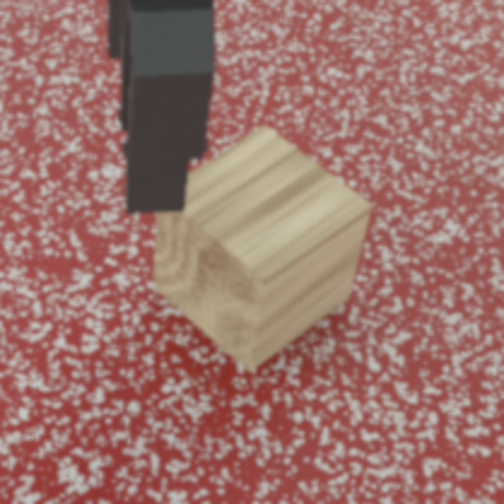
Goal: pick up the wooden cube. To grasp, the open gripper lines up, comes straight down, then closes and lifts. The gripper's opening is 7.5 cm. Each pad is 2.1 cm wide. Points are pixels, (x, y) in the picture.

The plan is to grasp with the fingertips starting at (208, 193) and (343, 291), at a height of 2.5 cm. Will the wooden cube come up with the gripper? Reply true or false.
true
